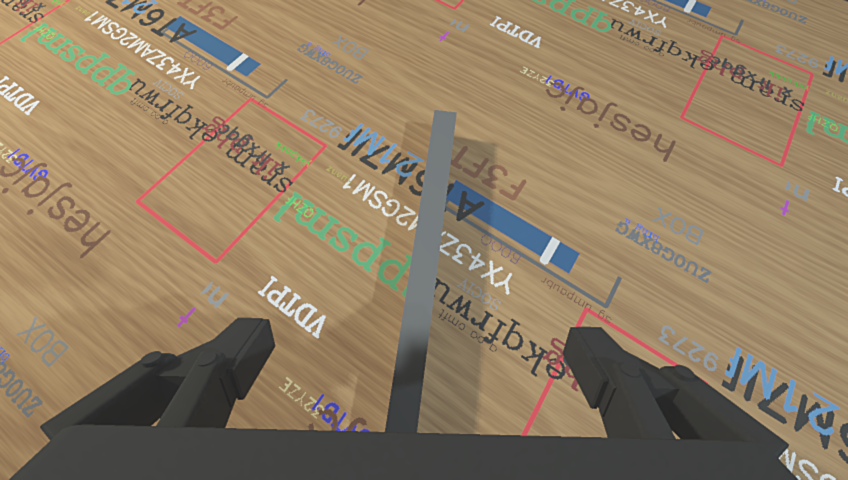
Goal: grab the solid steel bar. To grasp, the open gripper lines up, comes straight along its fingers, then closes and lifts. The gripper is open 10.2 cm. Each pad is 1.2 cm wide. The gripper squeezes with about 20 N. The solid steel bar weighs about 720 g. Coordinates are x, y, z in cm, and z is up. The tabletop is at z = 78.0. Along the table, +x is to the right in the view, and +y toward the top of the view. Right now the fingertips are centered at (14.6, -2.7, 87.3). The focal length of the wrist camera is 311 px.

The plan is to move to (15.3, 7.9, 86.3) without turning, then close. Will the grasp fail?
Yes
